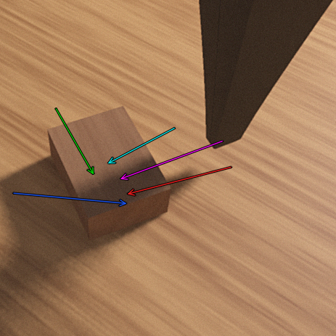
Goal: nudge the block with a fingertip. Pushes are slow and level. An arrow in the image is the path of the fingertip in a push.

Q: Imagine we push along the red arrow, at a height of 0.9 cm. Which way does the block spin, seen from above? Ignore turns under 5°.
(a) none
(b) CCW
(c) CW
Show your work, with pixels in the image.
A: The push goes from (231, 167) to (128, 193).
In the image, it goes mostly left.
The center of mass is at (107, 170).
The push's line passes below the center of mass.
Pushing left, below the center of mass, turns it clockwise.
Answer: c
